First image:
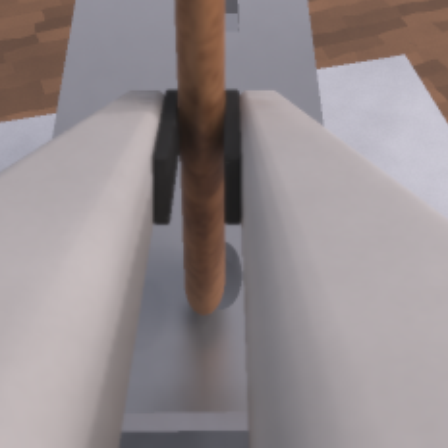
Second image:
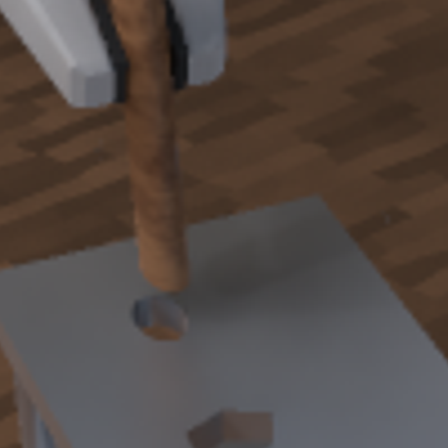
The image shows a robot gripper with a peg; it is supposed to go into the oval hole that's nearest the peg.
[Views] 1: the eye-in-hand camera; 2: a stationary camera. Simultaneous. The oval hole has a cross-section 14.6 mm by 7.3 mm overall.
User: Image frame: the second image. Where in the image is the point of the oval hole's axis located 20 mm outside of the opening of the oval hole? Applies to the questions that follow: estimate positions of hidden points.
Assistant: (147, 195)

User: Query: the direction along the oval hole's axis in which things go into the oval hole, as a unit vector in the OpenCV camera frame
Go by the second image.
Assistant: [0.02, 0.94, 0.35]

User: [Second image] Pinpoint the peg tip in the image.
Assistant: (165, 272)

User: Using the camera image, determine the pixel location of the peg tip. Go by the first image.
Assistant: (204, 281)

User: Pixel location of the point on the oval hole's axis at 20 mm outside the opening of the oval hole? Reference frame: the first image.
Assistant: (220, 191)

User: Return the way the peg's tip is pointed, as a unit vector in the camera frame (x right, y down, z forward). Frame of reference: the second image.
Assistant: [0.02, 0.94, 0.35]

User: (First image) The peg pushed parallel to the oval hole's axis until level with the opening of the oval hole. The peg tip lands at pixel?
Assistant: (204, 298)

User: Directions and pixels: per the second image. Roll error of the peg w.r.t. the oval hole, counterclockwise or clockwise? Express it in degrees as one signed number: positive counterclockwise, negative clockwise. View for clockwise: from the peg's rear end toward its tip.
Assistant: -1

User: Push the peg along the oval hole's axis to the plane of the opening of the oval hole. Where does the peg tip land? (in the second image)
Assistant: (168, 299)

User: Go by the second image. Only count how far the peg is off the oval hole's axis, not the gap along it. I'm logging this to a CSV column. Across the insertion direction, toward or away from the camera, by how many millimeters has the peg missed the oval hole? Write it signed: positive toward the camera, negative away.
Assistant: -5.5

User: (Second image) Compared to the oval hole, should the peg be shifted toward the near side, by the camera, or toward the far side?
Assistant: Toward the near side, 5.5 mm.

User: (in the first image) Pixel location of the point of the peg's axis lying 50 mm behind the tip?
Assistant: (200, 43)

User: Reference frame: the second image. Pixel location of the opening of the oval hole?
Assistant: (160, 318)

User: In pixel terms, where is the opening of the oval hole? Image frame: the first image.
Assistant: (220, 273)

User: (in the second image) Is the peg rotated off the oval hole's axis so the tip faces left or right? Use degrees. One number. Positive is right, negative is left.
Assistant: 0

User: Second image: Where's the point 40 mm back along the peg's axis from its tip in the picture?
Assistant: (140, 24)

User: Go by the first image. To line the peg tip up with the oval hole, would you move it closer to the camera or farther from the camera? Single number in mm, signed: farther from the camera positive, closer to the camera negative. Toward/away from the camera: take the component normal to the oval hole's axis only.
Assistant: 5.0

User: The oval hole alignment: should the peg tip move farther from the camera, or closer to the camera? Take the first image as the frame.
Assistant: farther
